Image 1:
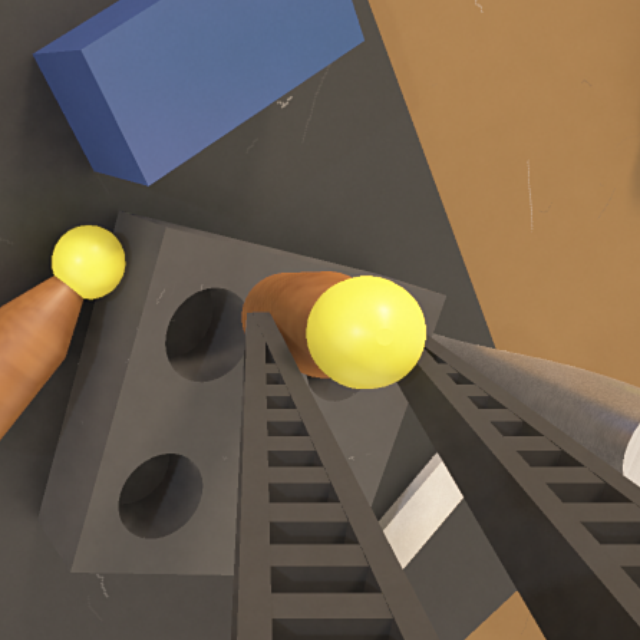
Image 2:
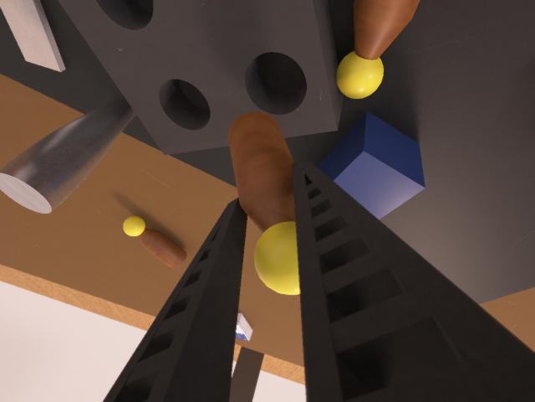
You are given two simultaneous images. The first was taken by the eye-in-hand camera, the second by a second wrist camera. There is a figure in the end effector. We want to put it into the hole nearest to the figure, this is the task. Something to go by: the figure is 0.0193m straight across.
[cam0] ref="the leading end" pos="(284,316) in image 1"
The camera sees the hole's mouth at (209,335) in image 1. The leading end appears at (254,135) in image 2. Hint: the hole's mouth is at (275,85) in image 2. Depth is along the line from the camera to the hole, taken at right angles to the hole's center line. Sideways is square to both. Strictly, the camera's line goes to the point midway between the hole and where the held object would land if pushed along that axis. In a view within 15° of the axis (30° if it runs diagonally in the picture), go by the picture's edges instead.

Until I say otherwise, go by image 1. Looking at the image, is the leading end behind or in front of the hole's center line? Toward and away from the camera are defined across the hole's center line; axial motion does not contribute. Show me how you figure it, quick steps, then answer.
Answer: Image 1: leading end at (284,316), hole at (209,335)
Image 2: leading end at (254,135), hole at (275,85)
Let g be the gap along the axis, d the offset away from image 1's camera, and s the offset downward in image 1
s ≈ -11.6 mm
In image 1 it looks 12.2 mm out along the axis: 0.57 g + 0.82 d + 0.04 s = 12.2
In image 2 it looks 1.8 mm across the axis (right is positive): -0.85 d - 0.53 s = 1.8
Solving: g = 14.9 mm, d = 5.1 mm
Answer: behind

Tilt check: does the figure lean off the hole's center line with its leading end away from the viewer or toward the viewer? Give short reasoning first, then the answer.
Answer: If it were straight, the figure would be seen about 39° from end-on
It's seen about 13° from end-on
Its tail end leans 39 - 13 = 26° toward the viewer, so its leading end points away from the viewer
Answer: away

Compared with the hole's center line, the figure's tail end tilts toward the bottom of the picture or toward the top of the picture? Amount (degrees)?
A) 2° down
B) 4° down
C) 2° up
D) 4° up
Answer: C

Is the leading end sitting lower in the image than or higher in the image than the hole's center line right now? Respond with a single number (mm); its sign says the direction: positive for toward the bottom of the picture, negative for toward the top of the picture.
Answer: -11.6
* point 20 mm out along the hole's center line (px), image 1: (256,362)
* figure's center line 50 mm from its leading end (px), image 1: (358,331)
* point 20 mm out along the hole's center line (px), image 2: (259,114)
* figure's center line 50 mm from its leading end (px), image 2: (286,246)
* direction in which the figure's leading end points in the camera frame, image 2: [-0.19, -0.72, 0.67]
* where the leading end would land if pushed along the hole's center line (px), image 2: (265,114)
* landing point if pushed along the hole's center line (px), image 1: (248,300)
